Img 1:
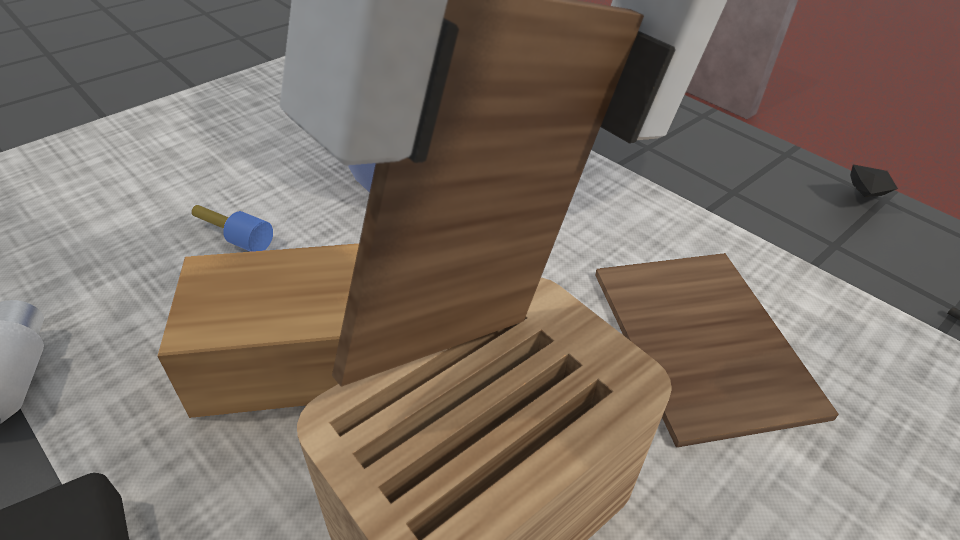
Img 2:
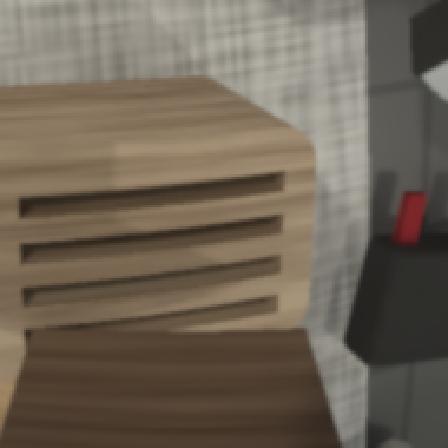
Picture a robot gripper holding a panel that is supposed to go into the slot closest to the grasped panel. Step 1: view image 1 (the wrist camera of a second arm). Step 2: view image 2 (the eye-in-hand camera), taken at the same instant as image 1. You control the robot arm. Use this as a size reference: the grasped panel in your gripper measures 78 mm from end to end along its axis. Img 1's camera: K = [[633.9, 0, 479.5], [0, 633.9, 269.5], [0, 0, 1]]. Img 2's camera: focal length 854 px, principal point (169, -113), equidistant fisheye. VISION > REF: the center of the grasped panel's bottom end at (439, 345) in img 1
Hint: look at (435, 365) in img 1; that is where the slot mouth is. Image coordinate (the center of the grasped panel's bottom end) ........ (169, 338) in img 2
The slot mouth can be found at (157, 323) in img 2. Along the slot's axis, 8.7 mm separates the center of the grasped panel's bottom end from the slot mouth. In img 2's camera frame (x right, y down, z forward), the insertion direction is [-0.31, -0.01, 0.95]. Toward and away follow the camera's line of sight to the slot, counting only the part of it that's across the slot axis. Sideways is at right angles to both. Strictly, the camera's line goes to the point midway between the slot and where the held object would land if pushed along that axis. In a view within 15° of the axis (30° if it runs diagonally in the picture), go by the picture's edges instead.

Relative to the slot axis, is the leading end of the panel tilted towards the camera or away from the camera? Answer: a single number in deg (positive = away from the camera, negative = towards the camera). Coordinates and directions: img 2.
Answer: 9
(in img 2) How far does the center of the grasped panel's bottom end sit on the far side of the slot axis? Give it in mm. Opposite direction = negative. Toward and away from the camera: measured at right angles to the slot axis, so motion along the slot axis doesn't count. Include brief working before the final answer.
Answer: Img 2: leading end at (169, 338), slot at (157, 323)
Img 1: leading end at (439, 345), slot at (435, 365)
Let g be the gap along the axis, d the offset away from img 2's camera, and s the offset to the right in img 2
s ≈ 0.4 mm
In img 2 it looks 3.9 mm out along the axis: 0.56 g + 0.83 d = 3.9
In img 1 it looks 0.9 mm across the axis (right is positive): -0.89 d - 0.45 s = 0.9
Solving: g = 8.8 mm, d = -1.2 mm
So: -1.2
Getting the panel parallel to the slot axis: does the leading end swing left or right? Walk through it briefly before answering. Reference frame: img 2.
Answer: Leading end at (169, 338)
30 mm back along its center line: (169, 421)
If it were straight, that would be at (223, 417)
The difference has a component of 46.9 px left
At about 5.75 px/mm, that's 46.9 / 5.75 = 8.2 mm
Its back end leans asin(8.2 / 30) = 16° that way, so its leading end points right
So: left
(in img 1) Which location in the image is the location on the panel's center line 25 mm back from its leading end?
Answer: (466, 257)
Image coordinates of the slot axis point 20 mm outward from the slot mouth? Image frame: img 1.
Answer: (433, 310)
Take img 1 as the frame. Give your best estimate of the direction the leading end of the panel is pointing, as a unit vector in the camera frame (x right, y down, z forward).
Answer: [-0.27, 0.82, 0.51]
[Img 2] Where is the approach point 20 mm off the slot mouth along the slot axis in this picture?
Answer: (188, 370)
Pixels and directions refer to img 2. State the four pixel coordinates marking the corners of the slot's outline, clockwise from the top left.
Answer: (24, 329), (279, 294), (278, 312), (25, 348)
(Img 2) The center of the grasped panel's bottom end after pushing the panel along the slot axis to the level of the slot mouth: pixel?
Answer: (156, 318)
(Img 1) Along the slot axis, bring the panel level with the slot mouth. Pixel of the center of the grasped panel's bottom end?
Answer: (439, 368)
